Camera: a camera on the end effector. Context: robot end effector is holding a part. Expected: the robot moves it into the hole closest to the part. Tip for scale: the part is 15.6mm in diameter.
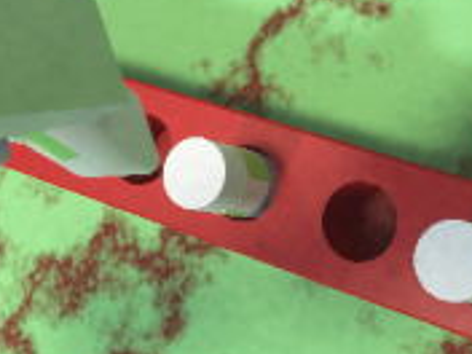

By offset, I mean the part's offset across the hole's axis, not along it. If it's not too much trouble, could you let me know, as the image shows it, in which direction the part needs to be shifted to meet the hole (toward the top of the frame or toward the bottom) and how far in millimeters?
Toward the bottom of the frame, 3.6 mm
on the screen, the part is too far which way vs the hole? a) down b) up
b
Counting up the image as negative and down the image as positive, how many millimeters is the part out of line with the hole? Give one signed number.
-3.6 mm
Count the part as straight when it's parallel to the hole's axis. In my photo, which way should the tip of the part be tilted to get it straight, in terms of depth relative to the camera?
Away from the camera
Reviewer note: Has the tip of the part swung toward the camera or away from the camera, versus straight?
The tip has swung 4° toward the camera.
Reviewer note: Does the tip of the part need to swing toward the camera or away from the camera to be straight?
The tip needs to swing 4° away from the camera.
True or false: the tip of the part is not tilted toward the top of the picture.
True
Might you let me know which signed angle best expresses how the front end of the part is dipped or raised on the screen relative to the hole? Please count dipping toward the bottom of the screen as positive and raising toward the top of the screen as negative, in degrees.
+14°
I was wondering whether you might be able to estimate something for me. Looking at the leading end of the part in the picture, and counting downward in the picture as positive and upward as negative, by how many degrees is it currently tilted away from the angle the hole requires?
+14°
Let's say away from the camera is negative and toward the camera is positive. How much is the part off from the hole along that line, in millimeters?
-2.4 mm
